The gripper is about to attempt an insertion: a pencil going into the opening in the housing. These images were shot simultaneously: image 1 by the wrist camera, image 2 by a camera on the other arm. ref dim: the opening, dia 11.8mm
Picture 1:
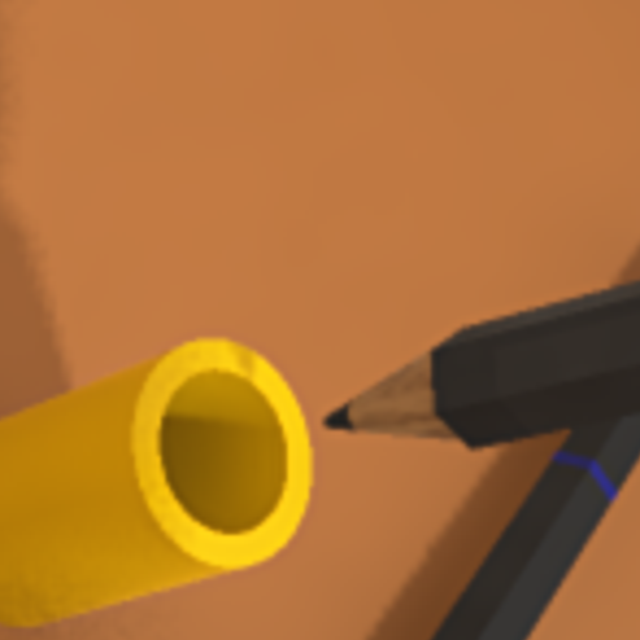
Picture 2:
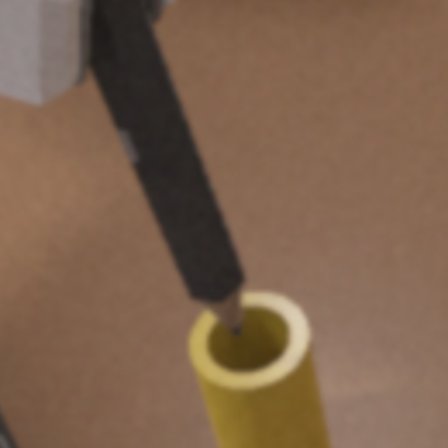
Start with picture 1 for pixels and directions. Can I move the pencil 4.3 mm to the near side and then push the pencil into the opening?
No. Swing the pencil's back end 4° toward the top of the picture and 5° to the near side, pivoting on its leading end. Then make that move, and slide it straight in.
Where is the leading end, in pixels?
(327, 422)
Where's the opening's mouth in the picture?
(225, 450)
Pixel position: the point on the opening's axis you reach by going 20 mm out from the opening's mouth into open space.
(408, 387)
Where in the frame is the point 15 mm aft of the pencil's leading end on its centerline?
(486, 383)
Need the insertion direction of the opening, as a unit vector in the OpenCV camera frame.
[-0.67, 0.39, 0.63]
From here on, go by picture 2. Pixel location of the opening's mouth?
(248, 338)
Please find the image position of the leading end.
(238, 334)
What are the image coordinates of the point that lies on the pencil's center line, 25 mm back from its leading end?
(191, 221)
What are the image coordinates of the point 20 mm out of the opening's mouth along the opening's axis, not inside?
(224, 241)
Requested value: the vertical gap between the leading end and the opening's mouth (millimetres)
6.6
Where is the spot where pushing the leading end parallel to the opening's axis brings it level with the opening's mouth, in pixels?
(246, 364)
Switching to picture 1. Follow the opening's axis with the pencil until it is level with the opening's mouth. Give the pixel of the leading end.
(269, 442)
